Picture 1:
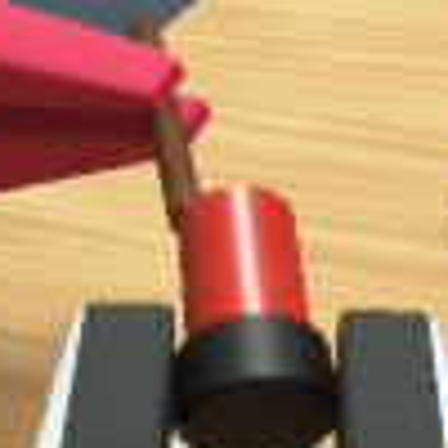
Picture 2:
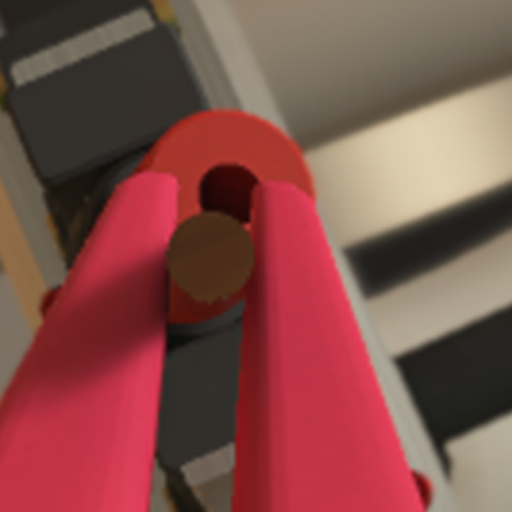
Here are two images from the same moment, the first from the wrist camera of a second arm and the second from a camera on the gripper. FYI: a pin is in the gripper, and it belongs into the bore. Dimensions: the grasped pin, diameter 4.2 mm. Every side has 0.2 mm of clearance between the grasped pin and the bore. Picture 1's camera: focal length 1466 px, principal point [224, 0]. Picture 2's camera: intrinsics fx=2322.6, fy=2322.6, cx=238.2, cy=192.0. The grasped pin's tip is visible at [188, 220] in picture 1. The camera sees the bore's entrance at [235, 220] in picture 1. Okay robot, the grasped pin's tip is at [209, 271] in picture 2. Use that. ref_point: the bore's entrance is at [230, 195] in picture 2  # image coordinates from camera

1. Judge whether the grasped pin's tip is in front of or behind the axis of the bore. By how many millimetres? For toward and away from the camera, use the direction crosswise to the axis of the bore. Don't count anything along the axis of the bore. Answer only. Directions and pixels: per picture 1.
4.2 mm behind
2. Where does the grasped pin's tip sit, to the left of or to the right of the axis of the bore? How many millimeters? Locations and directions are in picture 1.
5.0 mm left
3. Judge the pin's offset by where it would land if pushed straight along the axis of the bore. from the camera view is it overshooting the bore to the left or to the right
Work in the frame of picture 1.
to the left
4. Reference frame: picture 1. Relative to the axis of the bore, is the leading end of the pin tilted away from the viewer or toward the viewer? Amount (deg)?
15 degrees toward
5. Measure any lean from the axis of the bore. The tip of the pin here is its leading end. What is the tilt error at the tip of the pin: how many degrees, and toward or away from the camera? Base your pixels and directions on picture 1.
15° toward the camera
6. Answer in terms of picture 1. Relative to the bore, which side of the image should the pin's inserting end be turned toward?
Left
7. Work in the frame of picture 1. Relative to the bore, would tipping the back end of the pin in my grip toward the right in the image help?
Yes
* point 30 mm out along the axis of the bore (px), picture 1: [212, 20]
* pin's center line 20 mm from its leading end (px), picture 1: [165, 121]
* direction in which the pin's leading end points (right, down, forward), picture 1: [0.16, 0.46, -0.87]
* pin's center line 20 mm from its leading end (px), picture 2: [209, 265]
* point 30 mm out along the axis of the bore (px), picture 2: [350, 79]
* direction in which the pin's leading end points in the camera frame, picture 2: [-0.01, 0.05, 1.00]
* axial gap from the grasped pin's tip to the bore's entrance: 3.9 mm
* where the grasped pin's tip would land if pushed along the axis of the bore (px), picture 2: [196, 282]
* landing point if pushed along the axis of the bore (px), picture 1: [190, 250]
